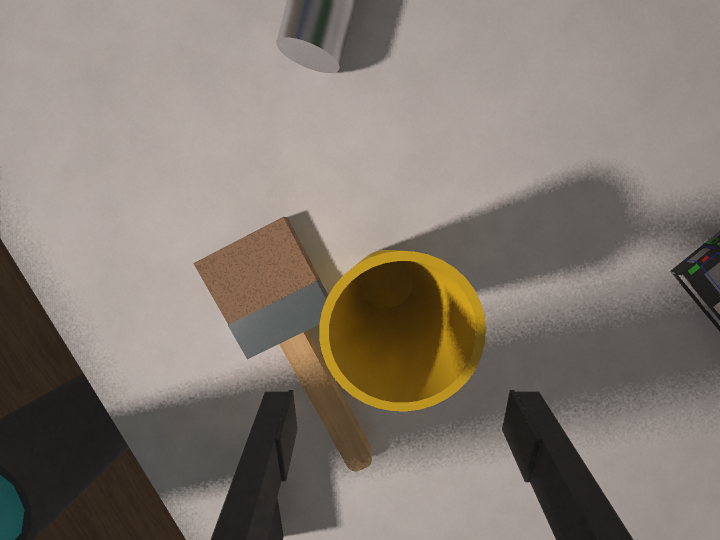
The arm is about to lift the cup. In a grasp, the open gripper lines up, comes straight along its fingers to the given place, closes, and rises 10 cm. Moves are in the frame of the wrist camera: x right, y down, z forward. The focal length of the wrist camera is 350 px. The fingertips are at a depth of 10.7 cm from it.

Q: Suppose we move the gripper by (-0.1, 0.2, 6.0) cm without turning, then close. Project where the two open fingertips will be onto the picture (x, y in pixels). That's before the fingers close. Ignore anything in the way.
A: (317, 363) and (451, 362)

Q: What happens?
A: A finger catches its edge, and pushes it aside.

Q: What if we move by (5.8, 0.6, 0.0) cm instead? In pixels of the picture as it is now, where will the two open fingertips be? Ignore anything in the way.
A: (483, 429) and (695, 429)

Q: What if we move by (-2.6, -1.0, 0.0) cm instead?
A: (212, 377) and (421, 377)

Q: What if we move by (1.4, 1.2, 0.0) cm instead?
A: (341, 449) and (551, 450)

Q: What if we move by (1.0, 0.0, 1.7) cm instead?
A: (332, 390) and (514, 390)
